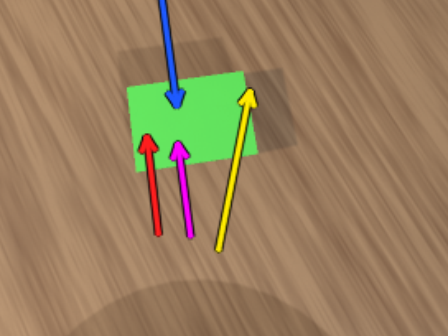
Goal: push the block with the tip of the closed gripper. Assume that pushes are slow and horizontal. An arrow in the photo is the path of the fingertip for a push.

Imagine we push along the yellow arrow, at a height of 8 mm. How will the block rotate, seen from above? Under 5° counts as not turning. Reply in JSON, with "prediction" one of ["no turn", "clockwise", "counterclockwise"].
{"prediction": "counterclockwise"}
